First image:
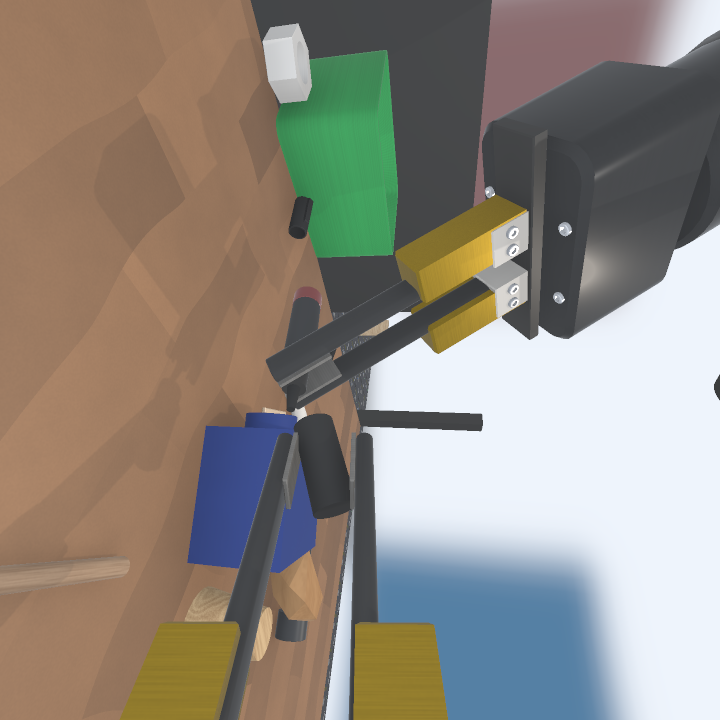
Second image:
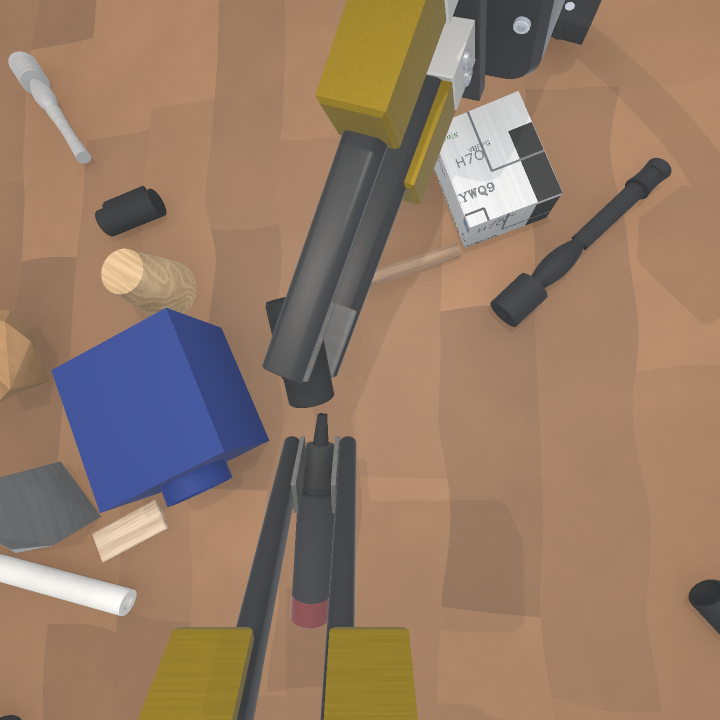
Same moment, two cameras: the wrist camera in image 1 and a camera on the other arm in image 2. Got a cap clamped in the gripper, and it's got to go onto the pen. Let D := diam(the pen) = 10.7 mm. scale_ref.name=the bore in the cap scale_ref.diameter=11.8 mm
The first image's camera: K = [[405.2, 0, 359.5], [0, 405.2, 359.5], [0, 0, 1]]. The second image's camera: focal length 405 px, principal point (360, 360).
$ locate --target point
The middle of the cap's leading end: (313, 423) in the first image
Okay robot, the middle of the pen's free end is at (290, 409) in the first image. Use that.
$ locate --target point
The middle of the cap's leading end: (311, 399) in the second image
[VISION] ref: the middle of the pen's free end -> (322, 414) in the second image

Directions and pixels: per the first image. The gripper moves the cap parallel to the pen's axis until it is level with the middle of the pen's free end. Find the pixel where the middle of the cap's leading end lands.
(314, 410)
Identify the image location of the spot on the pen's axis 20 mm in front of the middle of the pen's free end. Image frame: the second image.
(326, 354)
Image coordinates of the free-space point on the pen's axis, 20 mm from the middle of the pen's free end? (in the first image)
(283, 456)
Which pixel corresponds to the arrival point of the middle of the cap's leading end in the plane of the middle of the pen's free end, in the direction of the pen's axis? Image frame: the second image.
(310, 418)
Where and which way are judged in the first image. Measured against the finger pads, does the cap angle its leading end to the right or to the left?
left
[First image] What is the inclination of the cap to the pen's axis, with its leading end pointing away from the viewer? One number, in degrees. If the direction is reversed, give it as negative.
-5
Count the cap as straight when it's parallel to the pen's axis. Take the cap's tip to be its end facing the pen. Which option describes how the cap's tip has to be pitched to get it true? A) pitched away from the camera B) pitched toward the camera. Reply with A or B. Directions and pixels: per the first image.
A
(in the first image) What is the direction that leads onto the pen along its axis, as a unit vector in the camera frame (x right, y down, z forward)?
[0.01, -0.71, 0.70]
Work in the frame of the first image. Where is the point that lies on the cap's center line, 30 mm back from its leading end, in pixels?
(333, 503)
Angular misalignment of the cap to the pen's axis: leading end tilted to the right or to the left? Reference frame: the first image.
left
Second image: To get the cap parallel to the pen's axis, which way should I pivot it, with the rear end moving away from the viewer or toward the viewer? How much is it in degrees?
away, 13°
